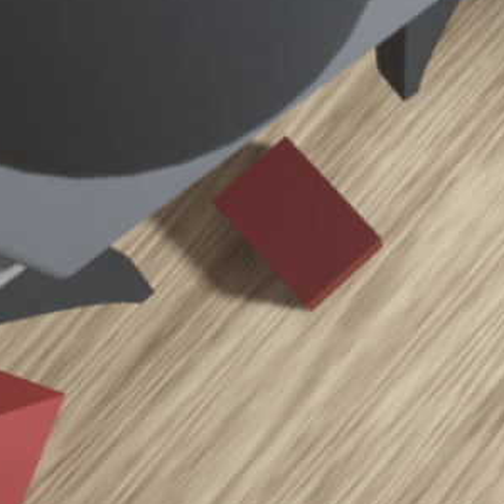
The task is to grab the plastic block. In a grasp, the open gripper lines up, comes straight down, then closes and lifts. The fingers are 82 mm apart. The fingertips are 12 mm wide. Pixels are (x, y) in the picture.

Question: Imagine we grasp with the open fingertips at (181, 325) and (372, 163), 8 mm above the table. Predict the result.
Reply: It's held firmly, and lifts cleanly.
